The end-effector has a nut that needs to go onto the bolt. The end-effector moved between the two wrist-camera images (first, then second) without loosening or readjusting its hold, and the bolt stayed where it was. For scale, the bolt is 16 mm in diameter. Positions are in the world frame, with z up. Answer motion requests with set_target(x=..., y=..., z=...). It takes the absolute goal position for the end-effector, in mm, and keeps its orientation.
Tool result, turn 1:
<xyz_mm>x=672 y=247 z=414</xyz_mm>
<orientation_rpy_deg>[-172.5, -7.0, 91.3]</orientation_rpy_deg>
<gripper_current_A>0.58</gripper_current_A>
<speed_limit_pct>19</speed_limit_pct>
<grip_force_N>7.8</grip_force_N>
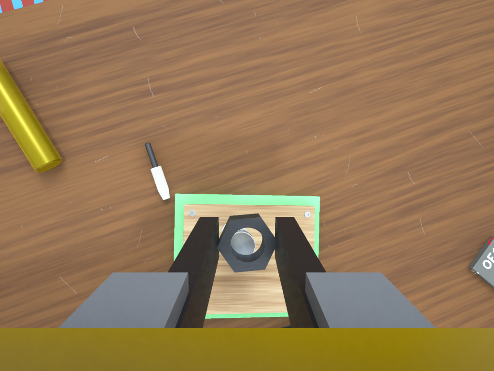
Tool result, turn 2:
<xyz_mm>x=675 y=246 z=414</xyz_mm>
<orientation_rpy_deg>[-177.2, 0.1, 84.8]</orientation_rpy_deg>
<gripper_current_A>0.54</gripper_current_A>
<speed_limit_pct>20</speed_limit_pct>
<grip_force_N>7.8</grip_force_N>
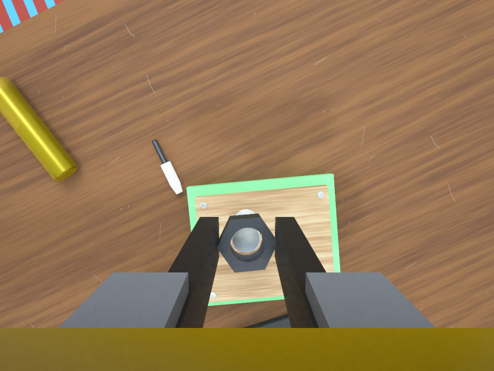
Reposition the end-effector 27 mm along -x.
set_target(x=648, y=246, z=414)
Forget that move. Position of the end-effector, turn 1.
x=672 y=247 z=414
